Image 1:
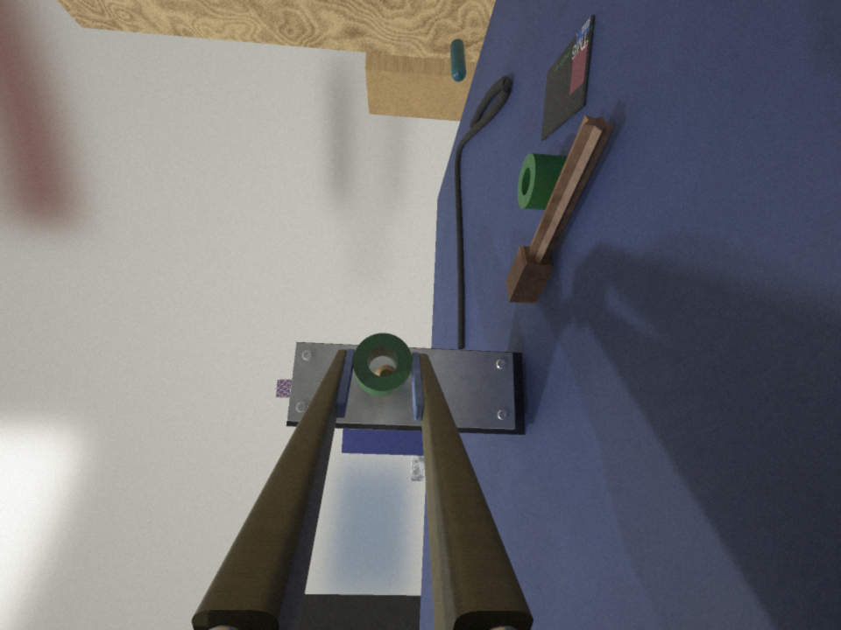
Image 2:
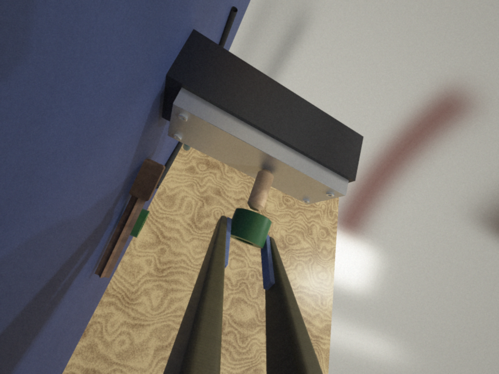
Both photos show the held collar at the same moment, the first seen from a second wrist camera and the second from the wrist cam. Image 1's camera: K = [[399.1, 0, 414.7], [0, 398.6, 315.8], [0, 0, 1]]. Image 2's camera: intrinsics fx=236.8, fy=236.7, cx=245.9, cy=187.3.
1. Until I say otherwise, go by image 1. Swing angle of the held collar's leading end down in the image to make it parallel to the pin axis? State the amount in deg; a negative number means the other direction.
-2.7
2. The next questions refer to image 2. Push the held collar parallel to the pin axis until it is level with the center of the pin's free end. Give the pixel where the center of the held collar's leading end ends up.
(255, 210)
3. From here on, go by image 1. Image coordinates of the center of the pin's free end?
(386, 375)
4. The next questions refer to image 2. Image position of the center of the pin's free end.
(254, 209)
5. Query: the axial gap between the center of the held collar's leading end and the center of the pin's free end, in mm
2.8
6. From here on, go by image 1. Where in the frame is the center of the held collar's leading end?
(382, 369)
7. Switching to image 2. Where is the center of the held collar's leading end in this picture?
(253, 215)
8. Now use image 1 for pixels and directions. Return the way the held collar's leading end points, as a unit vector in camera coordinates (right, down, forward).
[-0.09, 0.33, 0.94]
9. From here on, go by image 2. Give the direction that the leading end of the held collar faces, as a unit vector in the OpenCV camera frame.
[0.35, -0.89, 0.30]
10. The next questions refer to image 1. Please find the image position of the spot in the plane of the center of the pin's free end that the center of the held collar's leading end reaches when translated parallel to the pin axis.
(382, 370)
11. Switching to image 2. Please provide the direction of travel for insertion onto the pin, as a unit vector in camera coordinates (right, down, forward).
[0.32, -0.89, 0.34]
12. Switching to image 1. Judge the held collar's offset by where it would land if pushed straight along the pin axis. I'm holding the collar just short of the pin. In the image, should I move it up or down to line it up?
down
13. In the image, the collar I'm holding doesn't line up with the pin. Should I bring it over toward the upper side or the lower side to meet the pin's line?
lower
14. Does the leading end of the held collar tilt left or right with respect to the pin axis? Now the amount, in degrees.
1.2 deg left
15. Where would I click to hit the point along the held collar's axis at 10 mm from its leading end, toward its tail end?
(382, 363)
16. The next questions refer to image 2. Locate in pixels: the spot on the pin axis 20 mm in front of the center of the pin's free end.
(241, 247)
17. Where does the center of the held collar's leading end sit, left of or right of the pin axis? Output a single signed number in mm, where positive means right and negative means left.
0.8
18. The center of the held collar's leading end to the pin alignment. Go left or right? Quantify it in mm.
0.8 mm left
